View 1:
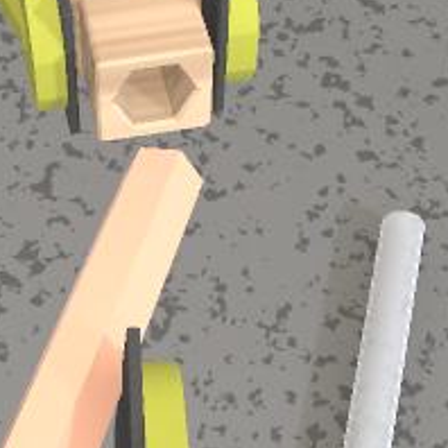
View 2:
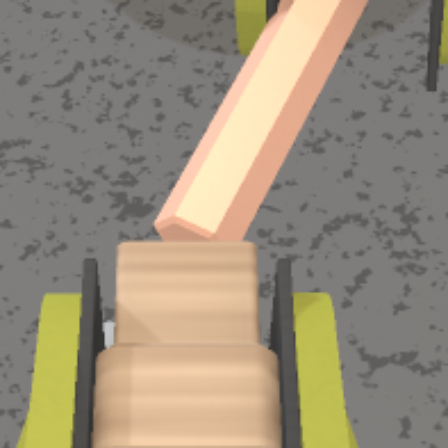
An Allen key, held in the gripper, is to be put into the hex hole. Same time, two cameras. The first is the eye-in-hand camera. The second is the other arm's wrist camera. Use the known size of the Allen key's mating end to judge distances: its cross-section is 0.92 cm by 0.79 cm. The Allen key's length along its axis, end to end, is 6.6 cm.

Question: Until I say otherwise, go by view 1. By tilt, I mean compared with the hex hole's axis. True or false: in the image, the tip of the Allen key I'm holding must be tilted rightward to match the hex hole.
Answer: False
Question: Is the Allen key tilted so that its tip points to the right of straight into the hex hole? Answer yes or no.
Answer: yes
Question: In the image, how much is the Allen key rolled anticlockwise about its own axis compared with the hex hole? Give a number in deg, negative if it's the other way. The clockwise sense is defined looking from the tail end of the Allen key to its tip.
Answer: 6
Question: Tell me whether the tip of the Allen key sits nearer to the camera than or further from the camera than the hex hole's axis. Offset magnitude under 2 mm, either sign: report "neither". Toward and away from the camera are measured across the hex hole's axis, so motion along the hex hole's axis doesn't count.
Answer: further
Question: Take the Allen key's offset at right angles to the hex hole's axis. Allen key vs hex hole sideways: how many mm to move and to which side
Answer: 1.3 mm, right
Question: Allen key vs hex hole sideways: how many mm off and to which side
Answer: 1.3 mm, left
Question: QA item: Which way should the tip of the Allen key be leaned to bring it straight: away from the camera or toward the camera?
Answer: The tip should be leaned 14° toward the camera.
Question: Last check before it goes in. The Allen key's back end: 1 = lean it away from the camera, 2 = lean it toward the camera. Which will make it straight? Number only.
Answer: 1
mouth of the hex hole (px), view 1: (155, 97)
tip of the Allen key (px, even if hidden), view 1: (164, 174)
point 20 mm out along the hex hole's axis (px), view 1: (192, 227)
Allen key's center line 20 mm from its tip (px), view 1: (115, 291)
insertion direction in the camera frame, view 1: [-0.15, -0.80, 0.59]
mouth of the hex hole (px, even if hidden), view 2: (187, 275)
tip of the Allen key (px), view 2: (190, 246)
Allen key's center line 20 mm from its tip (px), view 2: (267, 103)
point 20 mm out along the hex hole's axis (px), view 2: (186, 125)
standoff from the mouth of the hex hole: 7.4 mm
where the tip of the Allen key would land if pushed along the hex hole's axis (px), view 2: (190, 304)
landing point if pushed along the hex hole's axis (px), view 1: (152, 129)
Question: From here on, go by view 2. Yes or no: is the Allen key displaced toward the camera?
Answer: No
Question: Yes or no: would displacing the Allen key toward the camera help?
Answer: Yes
